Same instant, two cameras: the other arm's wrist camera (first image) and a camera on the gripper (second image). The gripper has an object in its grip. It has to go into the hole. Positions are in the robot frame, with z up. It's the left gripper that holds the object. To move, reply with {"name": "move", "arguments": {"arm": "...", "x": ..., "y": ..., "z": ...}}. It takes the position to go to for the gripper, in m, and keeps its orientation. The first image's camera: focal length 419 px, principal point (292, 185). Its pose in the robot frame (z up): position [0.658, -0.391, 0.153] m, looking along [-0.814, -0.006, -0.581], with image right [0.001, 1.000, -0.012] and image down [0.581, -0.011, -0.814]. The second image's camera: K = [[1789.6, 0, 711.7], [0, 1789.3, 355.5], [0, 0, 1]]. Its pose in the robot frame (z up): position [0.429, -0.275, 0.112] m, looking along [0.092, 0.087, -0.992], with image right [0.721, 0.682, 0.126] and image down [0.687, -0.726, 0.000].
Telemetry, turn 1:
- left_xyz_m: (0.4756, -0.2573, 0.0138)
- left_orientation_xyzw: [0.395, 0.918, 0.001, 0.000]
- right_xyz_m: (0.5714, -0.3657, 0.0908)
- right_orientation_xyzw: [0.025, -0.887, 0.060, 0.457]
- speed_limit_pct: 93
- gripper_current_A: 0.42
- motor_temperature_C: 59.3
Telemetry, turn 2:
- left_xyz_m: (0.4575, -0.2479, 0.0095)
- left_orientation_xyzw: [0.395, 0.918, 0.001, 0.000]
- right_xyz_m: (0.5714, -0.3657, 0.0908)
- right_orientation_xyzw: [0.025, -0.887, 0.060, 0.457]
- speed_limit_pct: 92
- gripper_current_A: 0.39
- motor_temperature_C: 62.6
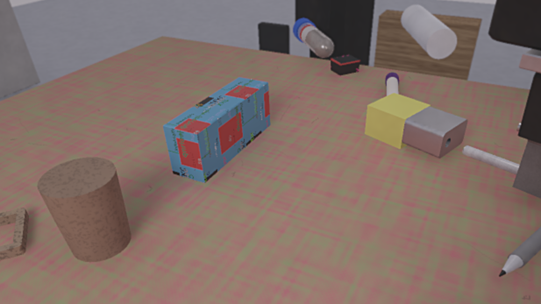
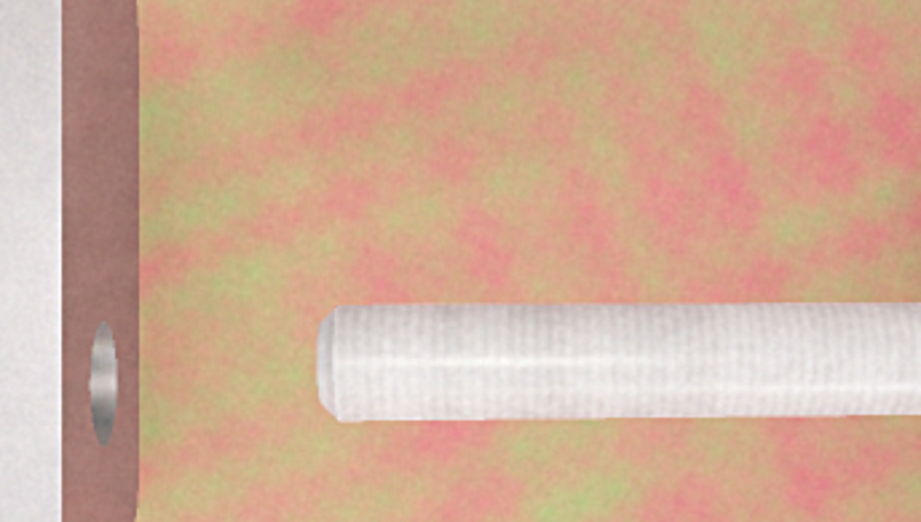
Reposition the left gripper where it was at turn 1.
{"name": "move", "arguments": {"arm": "left", "x": 0.4756, "y": -0.2573, "z": 0.0138}}
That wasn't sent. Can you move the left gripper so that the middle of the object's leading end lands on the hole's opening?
{"name": "move", "arguments": {"arm": "left", "x": 0.4501, "y": -0.2564, "z": 0.0107}}
